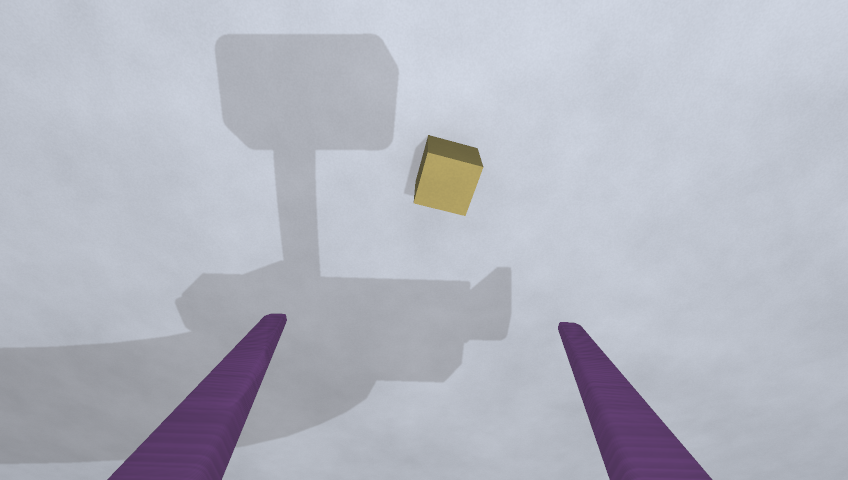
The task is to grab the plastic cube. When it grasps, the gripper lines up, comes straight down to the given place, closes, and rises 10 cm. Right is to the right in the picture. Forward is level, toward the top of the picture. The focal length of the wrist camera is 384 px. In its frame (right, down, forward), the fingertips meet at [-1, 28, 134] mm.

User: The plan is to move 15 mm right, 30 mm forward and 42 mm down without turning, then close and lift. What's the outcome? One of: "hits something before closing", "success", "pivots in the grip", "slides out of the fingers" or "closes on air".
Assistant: success

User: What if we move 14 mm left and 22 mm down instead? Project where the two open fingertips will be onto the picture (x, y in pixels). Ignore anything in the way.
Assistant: [270, 277] and [508, 285]
